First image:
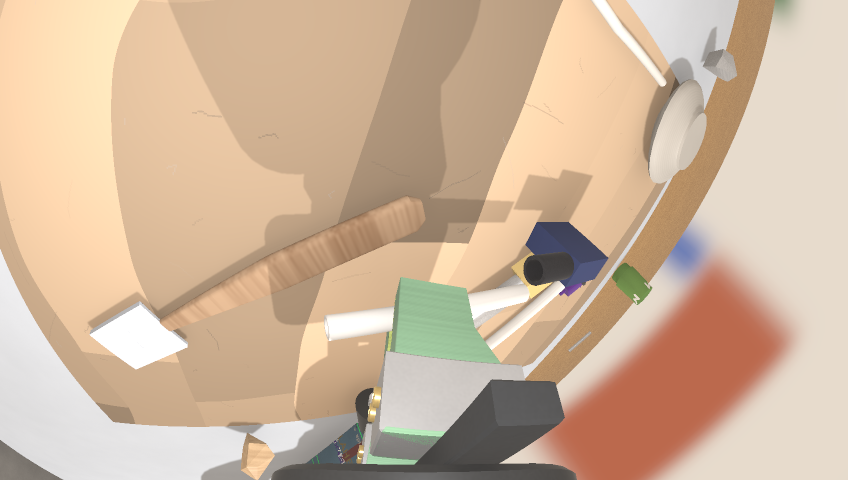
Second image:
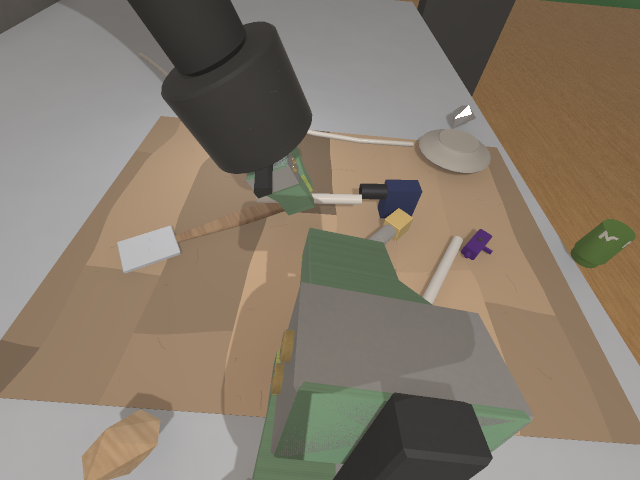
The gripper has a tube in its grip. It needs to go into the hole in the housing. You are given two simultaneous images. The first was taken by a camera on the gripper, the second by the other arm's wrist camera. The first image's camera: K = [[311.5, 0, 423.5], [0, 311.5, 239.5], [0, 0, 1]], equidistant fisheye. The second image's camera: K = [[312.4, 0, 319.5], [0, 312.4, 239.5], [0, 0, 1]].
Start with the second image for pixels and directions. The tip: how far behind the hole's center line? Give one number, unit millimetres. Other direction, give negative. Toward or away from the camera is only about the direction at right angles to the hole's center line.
-9.6
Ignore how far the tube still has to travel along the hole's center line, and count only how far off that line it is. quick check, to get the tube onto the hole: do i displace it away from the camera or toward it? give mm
away from the camera, 9.6 mm
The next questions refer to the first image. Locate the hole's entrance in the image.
(534, 270)
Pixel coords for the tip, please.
(522, 293)
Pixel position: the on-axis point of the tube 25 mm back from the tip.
(478, 302)
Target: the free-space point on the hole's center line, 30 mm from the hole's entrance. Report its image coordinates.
(479, 279)
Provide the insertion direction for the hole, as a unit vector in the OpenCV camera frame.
[0.88, -0.04, 0.48]
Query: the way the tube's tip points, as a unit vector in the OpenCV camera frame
[0.87, -0.05, 0.48]
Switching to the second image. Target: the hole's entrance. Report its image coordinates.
(360, 191)
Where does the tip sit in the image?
(361, 199)
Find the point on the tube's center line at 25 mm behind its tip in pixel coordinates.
(330, 198)
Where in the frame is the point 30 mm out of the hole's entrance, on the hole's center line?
(325, 190)
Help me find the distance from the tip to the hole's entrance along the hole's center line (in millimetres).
1.4
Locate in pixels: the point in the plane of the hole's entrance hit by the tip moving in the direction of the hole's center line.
(362, 199)
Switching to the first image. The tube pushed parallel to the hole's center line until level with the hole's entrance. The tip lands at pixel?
(524, 292)
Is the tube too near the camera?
No
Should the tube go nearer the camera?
Yes
